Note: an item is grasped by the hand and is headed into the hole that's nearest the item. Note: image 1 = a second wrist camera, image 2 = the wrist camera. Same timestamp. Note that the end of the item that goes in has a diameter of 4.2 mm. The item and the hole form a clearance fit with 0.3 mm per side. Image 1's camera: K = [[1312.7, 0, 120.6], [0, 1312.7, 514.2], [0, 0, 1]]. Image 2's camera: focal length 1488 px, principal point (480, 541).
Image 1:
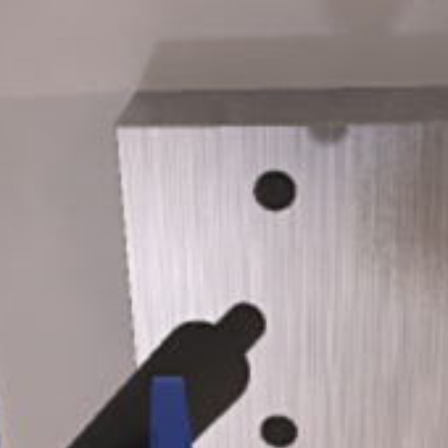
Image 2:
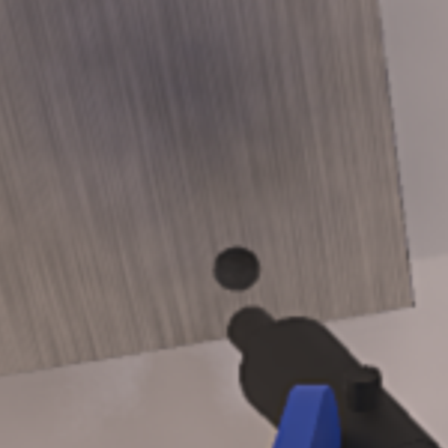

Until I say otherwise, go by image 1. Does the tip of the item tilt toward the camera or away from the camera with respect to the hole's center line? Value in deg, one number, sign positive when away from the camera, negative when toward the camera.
-5
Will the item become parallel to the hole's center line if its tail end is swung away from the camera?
no
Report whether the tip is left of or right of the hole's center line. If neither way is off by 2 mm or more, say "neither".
neither
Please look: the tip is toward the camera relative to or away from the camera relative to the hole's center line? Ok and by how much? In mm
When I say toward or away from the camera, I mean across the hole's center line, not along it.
away, 4 mm
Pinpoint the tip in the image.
(247, 320)
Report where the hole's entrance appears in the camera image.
(274, 191)
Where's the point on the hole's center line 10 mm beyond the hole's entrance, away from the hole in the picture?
(263, 226)
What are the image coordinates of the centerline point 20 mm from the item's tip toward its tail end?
(153, 419)
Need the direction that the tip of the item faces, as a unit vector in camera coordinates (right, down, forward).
[0.48, -0.53, 0.70]
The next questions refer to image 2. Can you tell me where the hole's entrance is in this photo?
(236, 269)
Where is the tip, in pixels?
(249, 328)
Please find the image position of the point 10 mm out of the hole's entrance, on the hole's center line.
(245, 309)
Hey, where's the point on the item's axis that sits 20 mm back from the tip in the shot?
(343, 419)
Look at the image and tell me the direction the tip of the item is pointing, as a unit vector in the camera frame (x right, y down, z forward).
[-0.48, -0.46, 0.75]
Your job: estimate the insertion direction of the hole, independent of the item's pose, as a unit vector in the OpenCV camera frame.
[-0.21, -0.53, 0.82]
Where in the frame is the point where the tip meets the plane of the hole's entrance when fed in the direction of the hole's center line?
(229, 230)
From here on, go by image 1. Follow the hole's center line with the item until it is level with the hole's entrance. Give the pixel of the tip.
(275, 227)
